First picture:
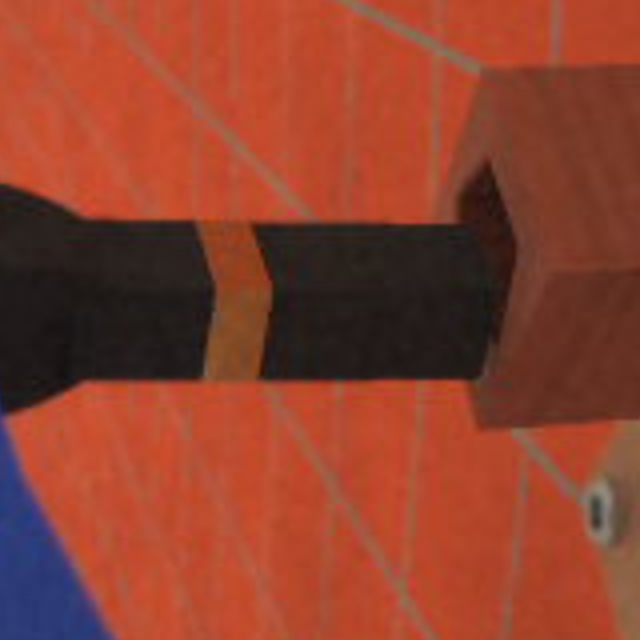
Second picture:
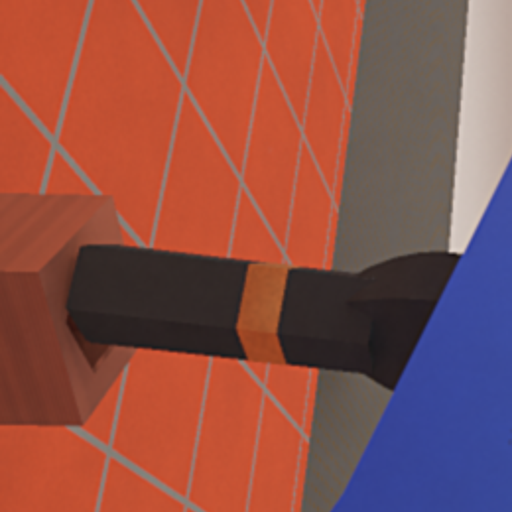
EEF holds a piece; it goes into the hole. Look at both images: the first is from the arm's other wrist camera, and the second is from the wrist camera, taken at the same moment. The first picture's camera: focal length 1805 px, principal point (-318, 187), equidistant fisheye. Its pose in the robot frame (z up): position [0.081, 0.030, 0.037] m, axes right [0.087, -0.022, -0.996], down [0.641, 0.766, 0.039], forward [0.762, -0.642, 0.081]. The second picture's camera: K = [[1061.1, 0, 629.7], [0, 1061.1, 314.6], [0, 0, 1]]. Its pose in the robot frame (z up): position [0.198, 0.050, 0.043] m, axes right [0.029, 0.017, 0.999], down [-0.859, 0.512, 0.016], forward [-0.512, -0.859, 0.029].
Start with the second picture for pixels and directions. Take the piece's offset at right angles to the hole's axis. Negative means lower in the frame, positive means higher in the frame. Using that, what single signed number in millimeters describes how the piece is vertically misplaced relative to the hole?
+1.6 mm
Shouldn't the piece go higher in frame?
No
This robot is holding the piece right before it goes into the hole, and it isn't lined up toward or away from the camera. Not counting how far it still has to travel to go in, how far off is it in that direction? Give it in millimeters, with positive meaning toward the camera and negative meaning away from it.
+2.6 mm
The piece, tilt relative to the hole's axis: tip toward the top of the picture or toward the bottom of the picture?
Up
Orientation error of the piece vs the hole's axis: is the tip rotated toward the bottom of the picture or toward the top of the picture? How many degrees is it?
5.9° up
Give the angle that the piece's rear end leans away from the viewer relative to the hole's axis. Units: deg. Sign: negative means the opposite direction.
+2.3
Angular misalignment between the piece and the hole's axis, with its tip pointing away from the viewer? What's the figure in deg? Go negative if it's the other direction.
-2.3
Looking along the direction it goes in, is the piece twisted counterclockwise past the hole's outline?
Yes.
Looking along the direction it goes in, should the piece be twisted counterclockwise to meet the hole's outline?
No.
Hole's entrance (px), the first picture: (481, 252)
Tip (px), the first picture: (466, 305)
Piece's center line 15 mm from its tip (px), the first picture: (201, 305)
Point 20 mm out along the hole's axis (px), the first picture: (111, 269)
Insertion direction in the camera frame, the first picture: [1.00, -0.04, -0.08]
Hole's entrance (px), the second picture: (98, 307)
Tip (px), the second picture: (89, 287)
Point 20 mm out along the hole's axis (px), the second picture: (348, 311)
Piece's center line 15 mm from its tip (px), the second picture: (284, 310)
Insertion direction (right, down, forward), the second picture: [-1.00, -0.02, -0.03]
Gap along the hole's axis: 0.6 mm
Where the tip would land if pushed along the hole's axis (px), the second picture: (82, 287)
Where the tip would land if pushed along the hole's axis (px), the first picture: (475, 305)
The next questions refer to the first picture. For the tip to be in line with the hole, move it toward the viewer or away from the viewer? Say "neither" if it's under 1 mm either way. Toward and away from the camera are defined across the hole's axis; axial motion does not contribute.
Toward
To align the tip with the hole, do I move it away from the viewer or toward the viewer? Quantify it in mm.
1.3 mm toward
